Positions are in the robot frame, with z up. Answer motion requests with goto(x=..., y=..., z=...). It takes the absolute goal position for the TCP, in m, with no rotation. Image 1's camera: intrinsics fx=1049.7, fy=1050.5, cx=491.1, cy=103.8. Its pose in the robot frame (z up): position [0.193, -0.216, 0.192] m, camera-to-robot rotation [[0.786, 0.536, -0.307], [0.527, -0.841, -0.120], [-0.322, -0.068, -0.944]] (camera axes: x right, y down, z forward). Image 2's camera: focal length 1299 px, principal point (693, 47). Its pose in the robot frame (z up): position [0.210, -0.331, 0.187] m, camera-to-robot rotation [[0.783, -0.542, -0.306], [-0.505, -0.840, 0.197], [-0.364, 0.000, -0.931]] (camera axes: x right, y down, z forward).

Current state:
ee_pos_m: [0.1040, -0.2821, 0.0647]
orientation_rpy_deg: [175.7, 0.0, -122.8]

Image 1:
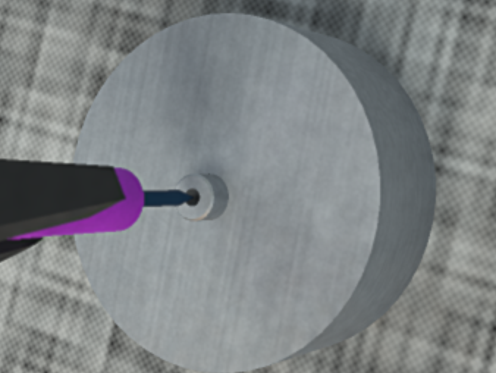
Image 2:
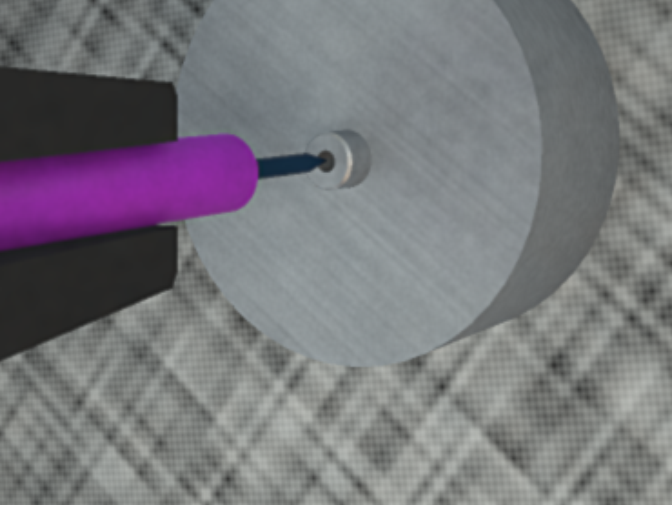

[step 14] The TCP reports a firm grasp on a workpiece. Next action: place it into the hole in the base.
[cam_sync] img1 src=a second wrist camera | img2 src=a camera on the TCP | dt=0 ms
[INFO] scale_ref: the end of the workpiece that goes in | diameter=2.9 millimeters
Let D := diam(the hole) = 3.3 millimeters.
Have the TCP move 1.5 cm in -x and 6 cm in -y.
goto(x=0.0890, y=-0.3421, z=0.0647)
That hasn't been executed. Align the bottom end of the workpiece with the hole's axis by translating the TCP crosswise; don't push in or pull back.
goto(x=0.1039, y=-0.2822, z=0.0647)
